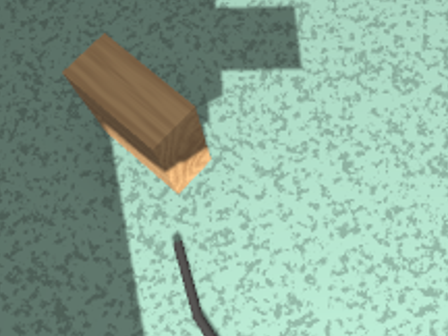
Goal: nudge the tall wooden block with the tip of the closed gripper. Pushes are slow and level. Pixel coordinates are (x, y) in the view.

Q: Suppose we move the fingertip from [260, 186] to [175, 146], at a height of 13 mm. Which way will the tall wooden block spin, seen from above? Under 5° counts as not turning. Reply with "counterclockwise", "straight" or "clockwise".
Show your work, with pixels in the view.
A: In the view, it goes mostly left.
The center of mass is at [144, 120]. Projected to the push's height, it's at [152, 136].
The push's line passes through the center of mass.
Pushing left, through the center of mass, slides it with almost no turn.
Answer: straight
